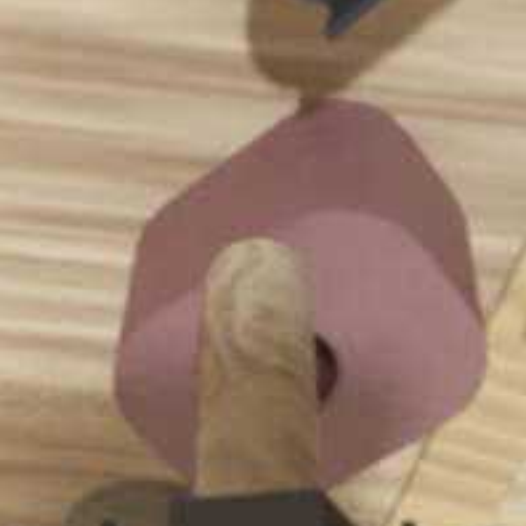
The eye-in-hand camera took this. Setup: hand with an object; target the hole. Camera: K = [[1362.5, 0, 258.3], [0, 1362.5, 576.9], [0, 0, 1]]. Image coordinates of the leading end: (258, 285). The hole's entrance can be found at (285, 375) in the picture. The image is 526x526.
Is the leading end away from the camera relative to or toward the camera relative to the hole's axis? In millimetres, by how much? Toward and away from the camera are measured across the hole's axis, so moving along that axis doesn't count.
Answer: Toward, 17.9 mm
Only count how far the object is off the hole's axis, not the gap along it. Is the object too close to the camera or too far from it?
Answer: Too close
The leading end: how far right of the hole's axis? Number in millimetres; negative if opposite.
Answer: -3.7
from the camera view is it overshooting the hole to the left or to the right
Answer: to the left
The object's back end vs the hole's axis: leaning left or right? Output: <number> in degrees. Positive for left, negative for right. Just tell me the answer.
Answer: -2
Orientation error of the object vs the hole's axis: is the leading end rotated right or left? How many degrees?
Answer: Left, 2°
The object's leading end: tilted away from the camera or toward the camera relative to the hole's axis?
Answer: Toward
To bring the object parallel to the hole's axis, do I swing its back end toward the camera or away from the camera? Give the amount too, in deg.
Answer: Toward, 2°
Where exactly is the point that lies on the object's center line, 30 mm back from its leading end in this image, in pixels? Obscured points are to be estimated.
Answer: (258, 450)
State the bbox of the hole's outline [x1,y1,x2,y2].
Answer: [232, 330, 338, 418]
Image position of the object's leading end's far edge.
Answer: (257, 329)
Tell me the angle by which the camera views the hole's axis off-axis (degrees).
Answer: 35°
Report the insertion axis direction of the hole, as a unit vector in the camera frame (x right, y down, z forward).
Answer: [0.03, -0.68, 0.73]
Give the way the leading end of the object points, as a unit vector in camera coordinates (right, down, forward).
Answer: [0.00, -0.71, 0.70]
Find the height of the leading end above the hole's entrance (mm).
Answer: 7.8 mm
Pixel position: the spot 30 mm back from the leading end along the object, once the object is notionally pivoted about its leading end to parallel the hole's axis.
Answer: (250, 440)
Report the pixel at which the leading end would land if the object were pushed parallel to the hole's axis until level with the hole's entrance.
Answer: (260, 251)
